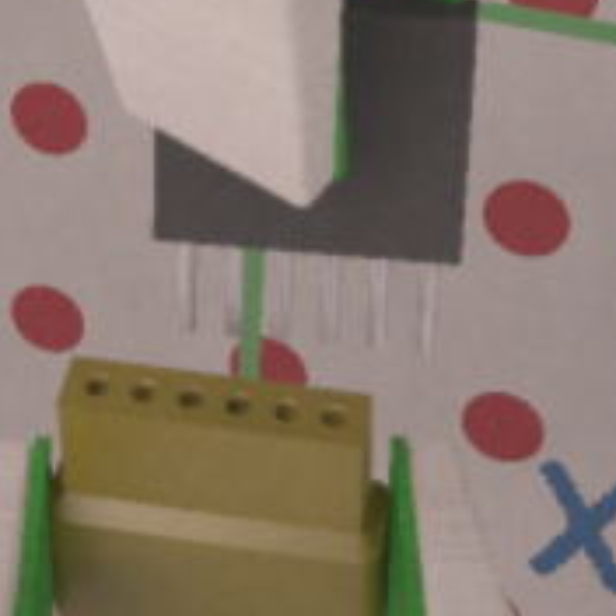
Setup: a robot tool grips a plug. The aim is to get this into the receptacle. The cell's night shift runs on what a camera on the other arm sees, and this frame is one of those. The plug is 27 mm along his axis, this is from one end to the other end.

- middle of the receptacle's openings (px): (214, 400)
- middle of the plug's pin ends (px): (304, 338)
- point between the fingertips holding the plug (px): (310, 59)
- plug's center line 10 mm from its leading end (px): (309, 217)
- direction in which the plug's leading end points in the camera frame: [-0.02, 0.94, 0.34]
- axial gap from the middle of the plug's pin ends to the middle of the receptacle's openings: 2 mm
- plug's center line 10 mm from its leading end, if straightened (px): (303, 237)
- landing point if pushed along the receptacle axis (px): (304, 360)

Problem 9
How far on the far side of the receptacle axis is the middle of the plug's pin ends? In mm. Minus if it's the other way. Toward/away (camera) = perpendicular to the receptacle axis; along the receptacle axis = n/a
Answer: 4

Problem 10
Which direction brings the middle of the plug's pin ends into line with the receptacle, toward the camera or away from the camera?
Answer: toward

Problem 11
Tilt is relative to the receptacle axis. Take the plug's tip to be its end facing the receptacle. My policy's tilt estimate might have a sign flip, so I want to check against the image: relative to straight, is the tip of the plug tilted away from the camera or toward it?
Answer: The tip is tilted toward the camera.

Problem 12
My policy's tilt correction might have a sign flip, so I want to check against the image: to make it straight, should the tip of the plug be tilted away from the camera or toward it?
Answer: The tip should be tilted away from the camera.

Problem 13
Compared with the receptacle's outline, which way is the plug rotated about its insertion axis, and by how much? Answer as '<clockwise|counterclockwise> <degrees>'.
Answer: counterclockwise 4
